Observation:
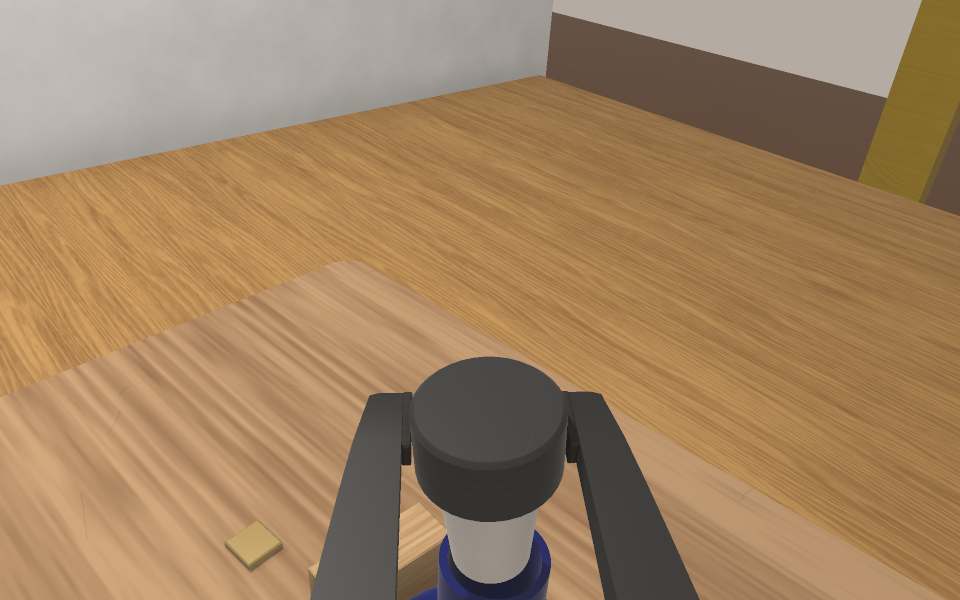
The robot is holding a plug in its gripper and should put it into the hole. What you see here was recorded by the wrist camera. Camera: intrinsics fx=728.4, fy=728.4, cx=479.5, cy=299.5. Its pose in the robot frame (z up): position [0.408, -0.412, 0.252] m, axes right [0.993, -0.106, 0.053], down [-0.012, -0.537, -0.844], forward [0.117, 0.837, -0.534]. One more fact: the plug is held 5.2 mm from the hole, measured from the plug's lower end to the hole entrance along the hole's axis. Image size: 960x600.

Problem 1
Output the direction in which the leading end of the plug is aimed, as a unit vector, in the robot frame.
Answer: [0.08, 0.06, -1.00]
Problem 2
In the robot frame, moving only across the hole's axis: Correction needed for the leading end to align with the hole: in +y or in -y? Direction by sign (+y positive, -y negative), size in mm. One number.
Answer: 1.4
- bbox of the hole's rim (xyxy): [447, 519, 542, 598]
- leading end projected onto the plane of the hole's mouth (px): [489, 562]
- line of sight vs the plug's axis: 35°
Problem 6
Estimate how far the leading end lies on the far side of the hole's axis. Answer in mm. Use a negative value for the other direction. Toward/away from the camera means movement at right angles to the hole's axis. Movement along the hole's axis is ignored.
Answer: -1.6
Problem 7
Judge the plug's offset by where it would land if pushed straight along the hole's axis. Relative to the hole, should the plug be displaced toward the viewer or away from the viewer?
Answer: Away from the viewer
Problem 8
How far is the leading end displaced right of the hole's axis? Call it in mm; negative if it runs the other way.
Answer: -1.2
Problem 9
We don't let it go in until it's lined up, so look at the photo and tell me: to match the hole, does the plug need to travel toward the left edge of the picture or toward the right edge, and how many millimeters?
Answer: Toward the right edge, 1.2 mm
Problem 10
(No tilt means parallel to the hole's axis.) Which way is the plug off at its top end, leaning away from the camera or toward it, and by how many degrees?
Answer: Toward the camera, 4°
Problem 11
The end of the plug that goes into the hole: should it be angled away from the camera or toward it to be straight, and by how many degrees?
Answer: Toward the camera, 4°
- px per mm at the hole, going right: 4.2
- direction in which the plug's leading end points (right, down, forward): [0.02, 0.81, 0.59]
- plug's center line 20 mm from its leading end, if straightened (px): [496, 488]
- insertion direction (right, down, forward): [-0.05, 0.84, 0.53]
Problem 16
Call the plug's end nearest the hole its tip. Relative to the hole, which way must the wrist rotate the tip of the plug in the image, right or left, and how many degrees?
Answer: Left, 4 degrees
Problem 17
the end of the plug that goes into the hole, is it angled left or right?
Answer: right
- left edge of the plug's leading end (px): [451, 545]
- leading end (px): [490, 548]
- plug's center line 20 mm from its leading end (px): [489, 492]
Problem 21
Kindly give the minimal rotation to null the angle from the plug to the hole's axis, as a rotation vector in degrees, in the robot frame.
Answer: [-3, 5, 0]
